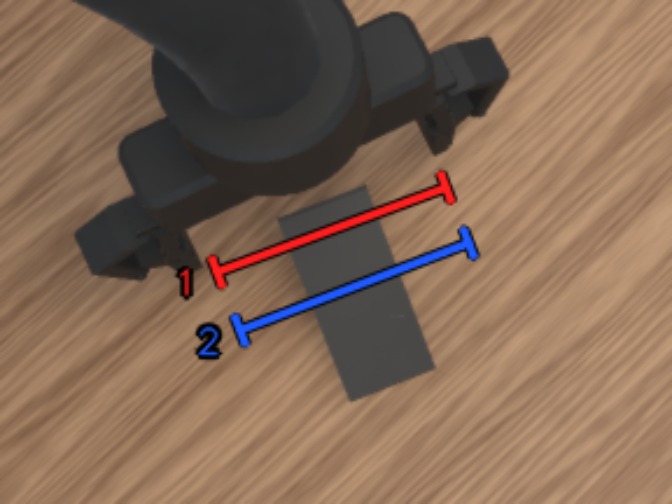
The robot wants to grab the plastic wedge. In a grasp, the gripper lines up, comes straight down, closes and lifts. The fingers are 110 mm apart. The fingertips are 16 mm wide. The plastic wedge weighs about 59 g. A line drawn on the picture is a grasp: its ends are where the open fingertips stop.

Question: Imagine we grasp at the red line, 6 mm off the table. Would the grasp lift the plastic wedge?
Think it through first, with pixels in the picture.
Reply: Open fingertips: [217, 272] and [446, 187]
Way in: clear.
The fingers overlap it by 29 mm from their tips.
Width at the pads: 40 mm
Once gripped, the pads press on it head-on.
Weight: about 59 g
Center of mass: [349, 274], 26 mm horizontally from the middle of where it's gripped
The pads can hold that.
Answer: Yes.
